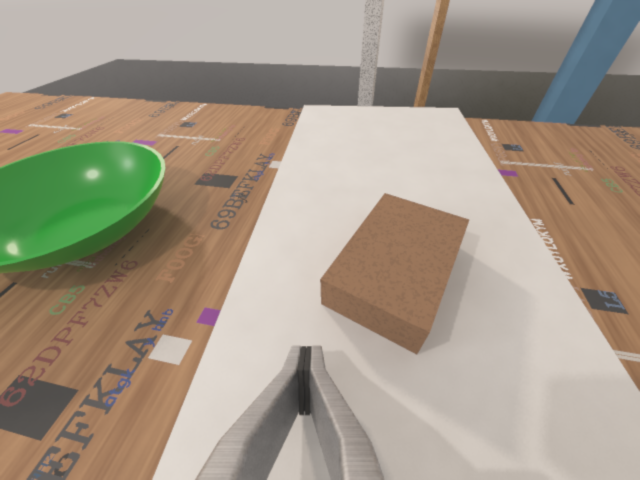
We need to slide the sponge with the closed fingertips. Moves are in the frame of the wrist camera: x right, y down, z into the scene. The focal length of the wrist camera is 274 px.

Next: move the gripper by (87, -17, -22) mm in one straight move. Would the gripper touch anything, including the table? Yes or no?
No
